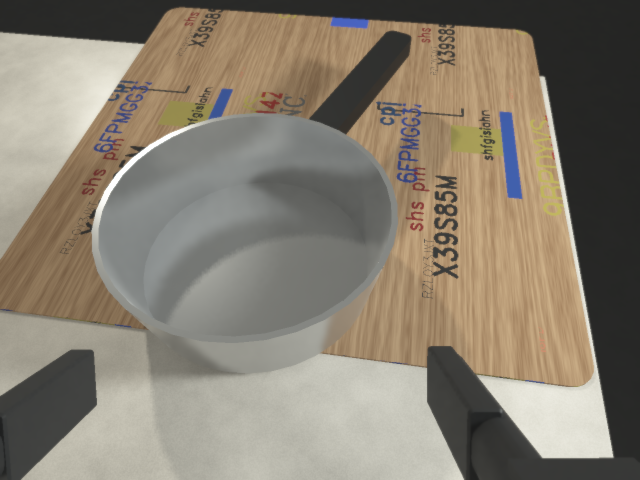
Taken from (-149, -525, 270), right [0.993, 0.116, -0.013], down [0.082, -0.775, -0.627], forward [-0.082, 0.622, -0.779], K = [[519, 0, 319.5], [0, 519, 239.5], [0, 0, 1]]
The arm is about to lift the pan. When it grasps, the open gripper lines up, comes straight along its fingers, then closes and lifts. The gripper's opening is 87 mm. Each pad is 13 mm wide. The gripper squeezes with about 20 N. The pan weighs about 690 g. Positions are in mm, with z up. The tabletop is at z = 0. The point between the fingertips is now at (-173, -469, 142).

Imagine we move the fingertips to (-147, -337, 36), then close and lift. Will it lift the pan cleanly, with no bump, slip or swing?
No

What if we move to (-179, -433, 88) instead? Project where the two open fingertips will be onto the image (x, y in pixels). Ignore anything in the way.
(164, 345) and (388, 343)

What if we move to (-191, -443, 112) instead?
(104, 336) and (357, 333)

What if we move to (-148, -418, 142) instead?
(231, 236) and (503, 233)

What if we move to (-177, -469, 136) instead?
(87, 384) and (407, 381)
